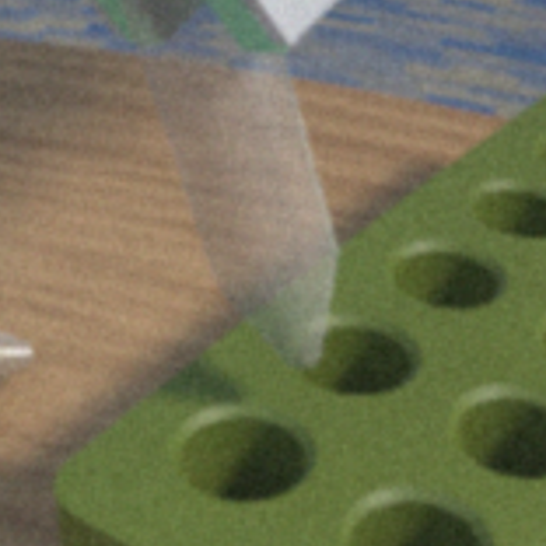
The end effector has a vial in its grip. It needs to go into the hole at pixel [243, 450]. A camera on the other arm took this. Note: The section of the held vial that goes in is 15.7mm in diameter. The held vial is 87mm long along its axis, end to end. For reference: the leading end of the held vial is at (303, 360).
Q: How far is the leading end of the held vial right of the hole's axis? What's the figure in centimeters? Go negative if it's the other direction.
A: 0.74
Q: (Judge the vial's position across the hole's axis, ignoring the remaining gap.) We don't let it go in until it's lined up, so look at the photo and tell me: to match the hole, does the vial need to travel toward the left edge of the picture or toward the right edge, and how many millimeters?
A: Toward the left edge, 7.4 mm
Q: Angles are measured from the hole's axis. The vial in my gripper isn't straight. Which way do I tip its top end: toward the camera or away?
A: Toward the camera.
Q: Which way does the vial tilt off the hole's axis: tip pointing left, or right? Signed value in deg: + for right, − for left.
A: 16.6
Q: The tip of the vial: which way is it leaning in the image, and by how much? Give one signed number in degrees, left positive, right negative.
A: -16.6°
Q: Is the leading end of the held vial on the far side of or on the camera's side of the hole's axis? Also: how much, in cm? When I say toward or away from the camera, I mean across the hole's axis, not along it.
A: Far side, 0.70 cm
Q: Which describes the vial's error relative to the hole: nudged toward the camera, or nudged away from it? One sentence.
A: It's nudged away from the camera.
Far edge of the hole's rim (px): (245, 409)
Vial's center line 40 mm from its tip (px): (216, 71)
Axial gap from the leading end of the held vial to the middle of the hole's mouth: 0.98 cm
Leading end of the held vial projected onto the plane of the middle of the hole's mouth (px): (300, 418)
